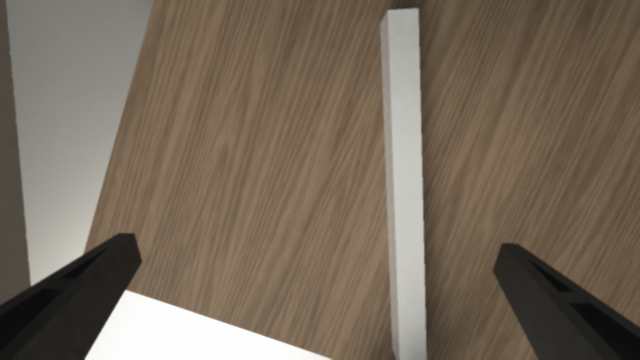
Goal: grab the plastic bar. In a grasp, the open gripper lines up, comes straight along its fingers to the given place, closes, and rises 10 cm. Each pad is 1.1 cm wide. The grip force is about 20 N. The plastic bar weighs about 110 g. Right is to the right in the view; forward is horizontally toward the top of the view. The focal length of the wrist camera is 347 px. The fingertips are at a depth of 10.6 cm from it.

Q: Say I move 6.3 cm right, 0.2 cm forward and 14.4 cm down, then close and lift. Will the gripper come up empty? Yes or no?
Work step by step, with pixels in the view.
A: Open fingertips: (331, 179) and (484, 183)
Their height above the table: 0.7 cm
Way in: clear.
The fingers overlap it by 2.4 cm from their tips.
Width at the pads: 1.9 cm
Once gripped, the pads press on it head-on.
Weight: about 110 g
Center of mass: (403, 198)
The pads can hold that.
Answer: No

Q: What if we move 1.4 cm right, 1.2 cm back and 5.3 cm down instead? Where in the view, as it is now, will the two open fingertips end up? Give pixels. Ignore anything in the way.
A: (231, 234) and (469, 240)

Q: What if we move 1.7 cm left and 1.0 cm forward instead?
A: (80, 215) and (443, 225)

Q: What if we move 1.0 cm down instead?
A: (154, 237) and (481, 246)

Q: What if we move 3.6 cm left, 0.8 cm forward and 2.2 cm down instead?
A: (70, 207) and (369, 215)

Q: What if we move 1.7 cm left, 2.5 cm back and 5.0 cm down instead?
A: (163, 263) and (401, 269)

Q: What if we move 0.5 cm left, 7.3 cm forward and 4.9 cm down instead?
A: (174, 38) and (437, 46)
